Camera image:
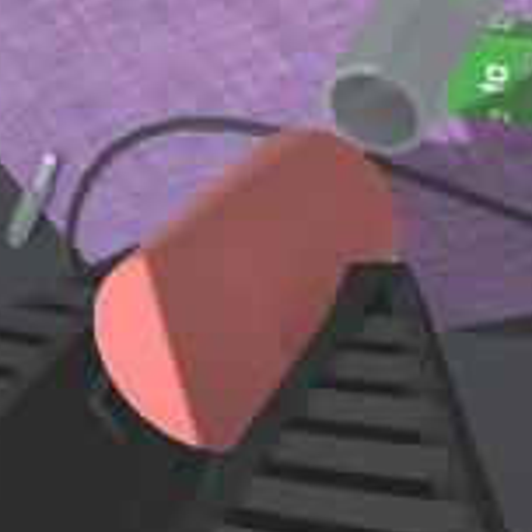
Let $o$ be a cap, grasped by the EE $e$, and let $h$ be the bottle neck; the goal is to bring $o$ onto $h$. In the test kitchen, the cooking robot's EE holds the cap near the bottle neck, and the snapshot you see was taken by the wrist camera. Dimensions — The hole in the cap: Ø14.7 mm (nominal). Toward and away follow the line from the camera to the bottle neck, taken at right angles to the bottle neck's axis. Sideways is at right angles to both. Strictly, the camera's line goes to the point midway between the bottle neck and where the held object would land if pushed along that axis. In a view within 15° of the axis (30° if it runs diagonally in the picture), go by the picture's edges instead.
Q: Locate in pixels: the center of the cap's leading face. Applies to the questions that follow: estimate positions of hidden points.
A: [318, 211]

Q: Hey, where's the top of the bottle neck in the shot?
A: [373, 111]

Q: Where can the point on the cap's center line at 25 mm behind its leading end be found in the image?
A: [209, 333]

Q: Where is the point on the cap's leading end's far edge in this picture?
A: [284, 272]

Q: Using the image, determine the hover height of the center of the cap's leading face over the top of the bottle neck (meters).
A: 0.017 m

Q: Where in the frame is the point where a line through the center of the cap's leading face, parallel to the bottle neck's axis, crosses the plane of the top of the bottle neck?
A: [370, 107]

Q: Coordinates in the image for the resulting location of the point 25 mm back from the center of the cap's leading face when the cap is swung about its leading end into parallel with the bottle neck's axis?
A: [225, 410]

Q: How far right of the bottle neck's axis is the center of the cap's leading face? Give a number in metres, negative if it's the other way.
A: 0.000

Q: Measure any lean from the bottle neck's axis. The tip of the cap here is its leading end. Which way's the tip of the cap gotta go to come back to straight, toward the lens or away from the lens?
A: Toward

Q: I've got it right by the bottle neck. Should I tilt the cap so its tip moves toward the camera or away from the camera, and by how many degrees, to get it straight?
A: Tip toward the camera, 19°

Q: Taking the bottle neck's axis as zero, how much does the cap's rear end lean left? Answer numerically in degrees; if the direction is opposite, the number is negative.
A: 9
